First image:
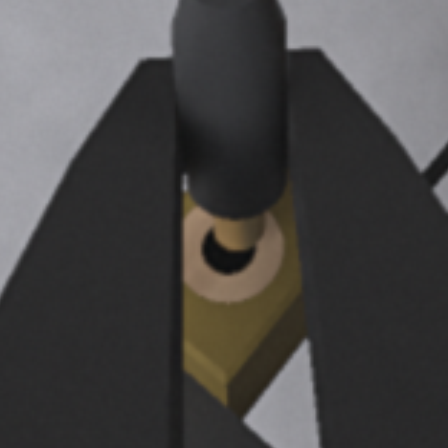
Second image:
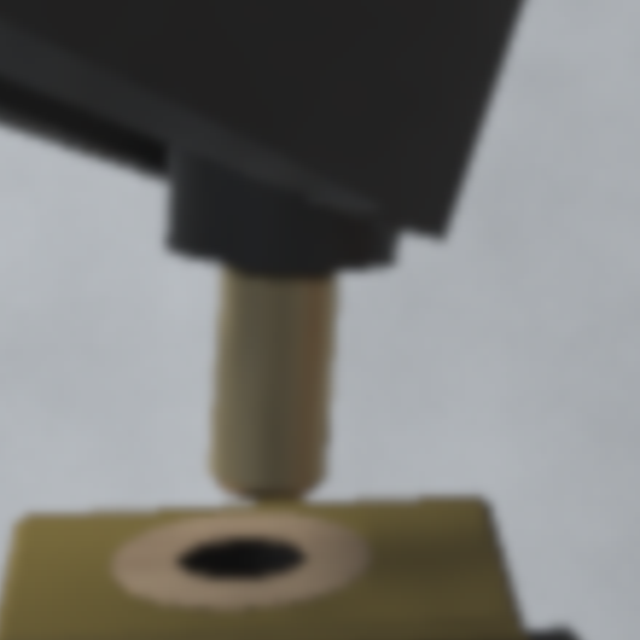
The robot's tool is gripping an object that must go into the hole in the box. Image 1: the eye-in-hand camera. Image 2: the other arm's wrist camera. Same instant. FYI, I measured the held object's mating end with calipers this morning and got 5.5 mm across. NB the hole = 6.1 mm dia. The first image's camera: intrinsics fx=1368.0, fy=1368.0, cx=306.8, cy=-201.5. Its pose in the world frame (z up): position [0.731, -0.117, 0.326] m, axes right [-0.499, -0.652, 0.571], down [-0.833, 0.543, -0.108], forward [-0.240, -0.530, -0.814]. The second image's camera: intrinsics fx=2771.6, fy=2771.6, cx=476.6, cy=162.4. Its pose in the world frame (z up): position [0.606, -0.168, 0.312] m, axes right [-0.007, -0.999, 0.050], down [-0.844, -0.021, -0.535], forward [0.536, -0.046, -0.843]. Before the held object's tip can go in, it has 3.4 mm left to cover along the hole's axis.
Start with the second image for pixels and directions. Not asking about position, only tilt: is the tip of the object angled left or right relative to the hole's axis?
Left
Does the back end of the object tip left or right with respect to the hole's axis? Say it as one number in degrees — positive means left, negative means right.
-6
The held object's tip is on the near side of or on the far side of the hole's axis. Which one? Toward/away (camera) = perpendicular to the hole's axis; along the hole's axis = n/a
Near side
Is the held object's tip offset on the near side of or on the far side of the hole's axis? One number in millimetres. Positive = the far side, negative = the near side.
-1
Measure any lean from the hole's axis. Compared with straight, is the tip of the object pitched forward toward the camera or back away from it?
The tip is pitched forward toward the camera.
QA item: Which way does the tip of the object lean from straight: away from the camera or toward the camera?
The tip leans 6° toward the camera.
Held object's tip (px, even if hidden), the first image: (239, 230)
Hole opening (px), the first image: (228, 247)
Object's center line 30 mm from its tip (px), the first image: (230, 60)
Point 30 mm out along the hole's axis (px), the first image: (222, 121)
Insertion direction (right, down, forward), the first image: [-0.02, 0.64, 0.77]
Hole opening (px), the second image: (242, 559)
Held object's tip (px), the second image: (266, 492)
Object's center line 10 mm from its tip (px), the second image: (280, 275)
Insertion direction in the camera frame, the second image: [0.01, 0.98, 0.22]
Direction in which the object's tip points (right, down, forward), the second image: [-0.07, 0.99, 0.12]
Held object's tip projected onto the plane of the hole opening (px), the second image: (268, 563)
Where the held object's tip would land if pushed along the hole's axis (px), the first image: (240, 242)
